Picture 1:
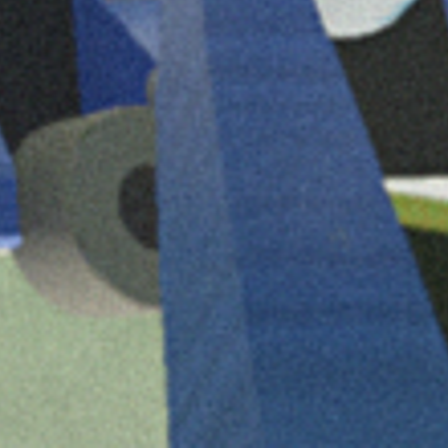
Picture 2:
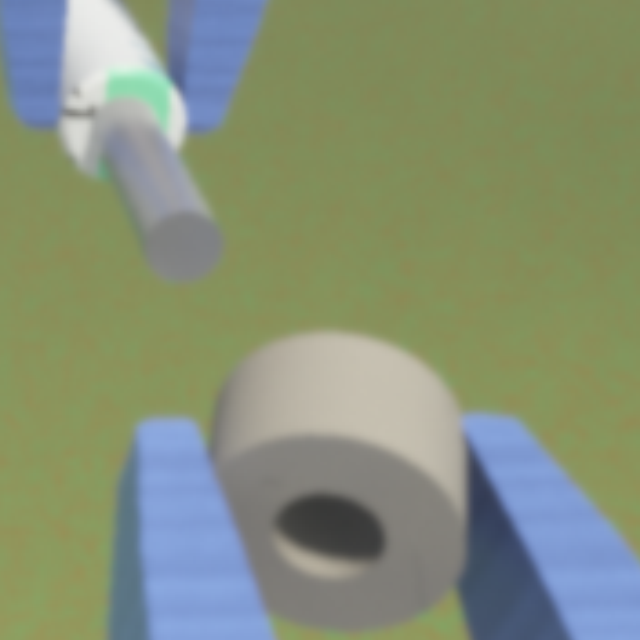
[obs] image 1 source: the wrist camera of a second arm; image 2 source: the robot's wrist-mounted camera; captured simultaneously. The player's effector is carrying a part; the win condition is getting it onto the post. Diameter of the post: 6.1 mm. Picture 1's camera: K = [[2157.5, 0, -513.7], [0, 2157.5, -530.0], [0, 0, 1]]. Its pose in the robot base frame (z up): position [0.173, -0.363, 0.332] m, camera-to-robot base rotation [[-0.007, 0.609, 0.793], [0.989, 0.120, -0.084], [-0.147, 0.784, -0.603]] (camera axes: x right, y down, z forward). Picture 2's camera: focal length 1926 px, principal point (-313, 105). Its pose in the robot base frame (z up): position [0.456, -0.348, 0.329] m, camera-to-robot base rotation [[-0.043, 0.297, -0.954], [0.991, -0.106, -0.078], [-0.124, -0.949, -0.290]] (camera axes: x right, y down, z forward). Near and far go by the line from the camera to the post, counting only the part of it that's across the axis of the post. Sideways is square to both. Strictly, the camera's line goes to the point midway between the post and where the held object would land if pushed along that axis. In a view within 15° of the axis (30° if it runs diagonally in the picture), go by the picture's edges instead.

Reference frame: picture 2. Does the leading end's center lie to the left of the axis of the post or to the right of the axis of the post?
right
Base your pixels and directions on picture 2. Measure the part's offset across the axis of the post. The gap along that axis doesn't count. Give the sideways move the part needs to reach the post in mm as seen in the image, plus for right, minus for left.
-3.5 mm
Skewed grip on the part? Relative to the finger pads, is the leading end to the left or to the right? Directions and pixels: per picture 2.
right
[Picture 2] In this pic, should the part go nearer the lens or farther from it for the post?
Nearer
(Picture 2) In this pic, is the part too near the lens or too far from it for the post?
Too far
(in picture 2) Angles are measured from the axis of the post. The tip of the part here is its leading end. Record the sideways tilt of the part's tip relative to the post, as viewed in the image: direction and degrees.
Right, 20°
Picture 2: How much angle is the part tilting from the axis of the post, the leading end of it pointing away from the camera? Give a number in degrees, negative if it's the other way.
-1
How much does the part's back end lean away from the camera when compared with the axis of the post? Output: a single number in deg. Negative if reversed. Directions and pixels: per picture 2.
1
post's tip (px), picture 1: (192, 99)
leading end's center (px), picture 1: (154, 207)
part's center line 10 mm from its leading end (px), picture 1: (87, 218)
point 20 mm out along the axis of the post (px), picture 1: (121, 187)
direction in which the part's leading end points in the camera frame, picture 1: [0.28, -0.39, -0.88]
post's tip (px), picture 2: (183, 247)
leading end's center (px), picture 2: (336, 428)
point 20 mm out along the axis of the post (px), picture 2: (243, 367)
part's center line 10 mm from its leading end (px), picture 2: (329, 530)
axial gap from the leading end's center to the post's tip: 27.0 mm
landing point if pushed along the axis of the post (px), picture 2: (239, 255)
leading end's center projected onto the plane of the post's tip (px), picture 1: (255, 90)
